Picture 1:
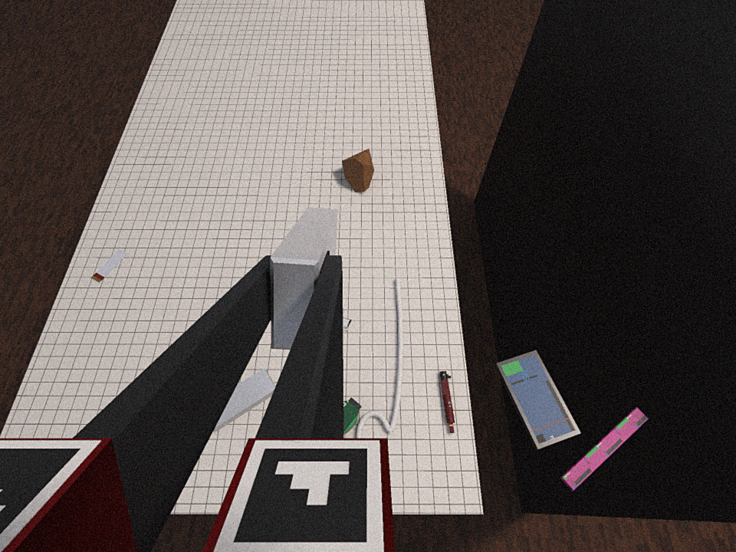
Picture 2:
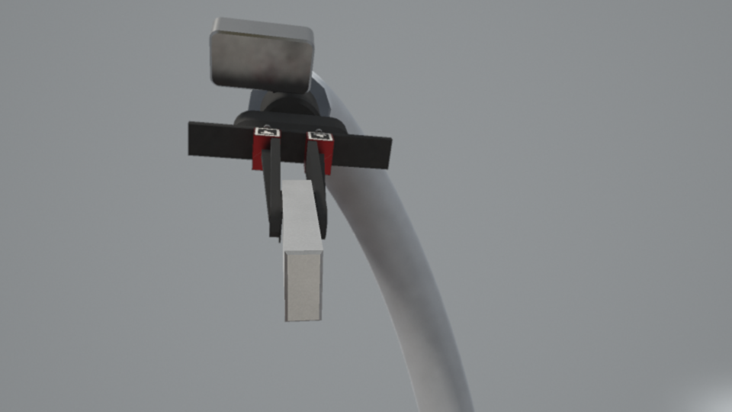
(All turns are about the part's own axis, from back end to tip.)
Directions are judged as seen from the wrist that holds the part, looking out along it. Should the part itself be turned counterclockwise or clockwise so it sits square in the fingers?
Counterclockwise

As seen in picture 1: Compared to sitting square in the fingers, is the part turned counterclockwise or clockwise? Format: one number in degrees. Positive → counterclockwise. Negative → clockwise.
-4
